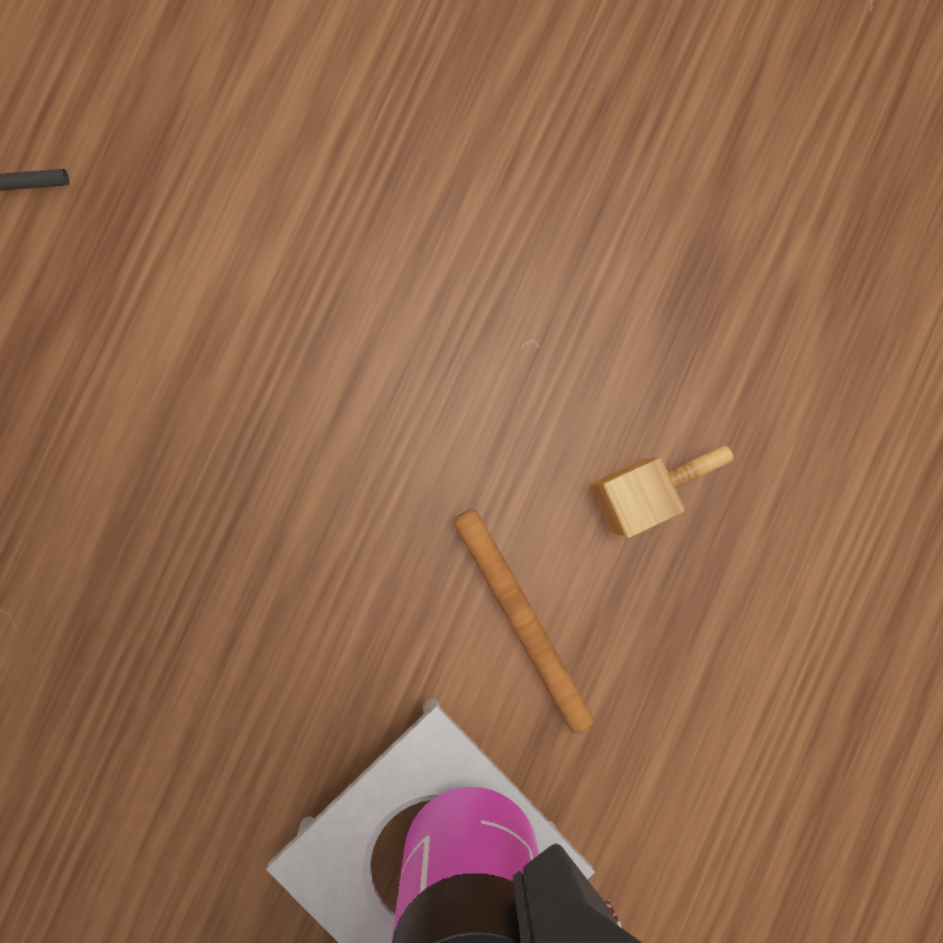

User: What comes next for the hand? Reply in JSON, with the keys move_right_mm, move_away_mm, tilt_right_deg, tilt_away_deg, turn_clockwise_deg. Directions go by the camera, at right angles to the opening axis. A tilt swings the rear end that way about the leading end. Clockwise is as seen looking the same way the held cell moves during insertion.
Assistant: {"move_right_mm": -9.1, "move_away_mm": 5.9, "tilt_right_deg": 4, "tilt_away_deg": 0, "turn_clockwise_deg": 0}
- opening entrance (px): [436, 868]
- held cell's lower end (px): [471, 851]
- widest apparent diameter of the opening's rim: 134 px
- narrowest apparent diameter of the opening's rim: 128 px
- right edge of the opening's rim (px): [501, 856]
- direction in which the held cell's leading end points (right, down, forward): [-0.02, -0.02, 1.00]
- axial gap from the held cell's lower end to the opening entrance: 6.7 mm
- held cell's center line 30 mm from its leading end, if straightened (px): [483, 920]
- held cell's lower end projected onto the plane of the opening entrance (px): [468, 839]
